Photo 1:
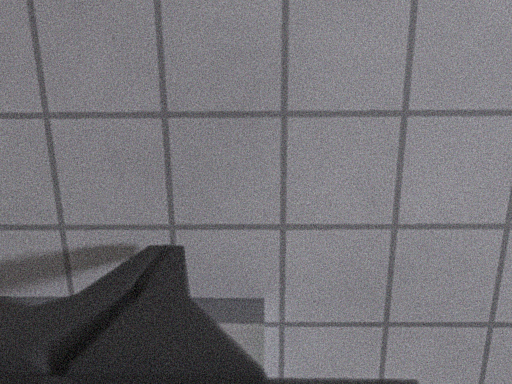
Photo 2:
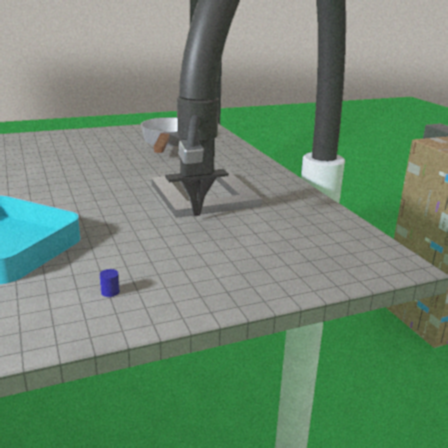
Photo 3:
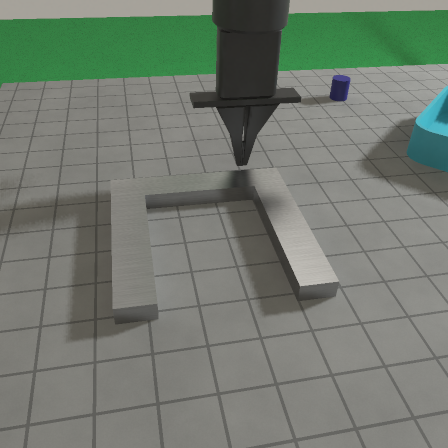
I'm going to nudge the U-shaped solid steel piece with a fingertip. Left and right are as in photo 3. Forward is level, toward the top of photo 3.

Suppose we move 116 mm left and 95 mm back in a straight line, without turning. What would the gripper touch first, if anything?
The U-shaped solid steel piece
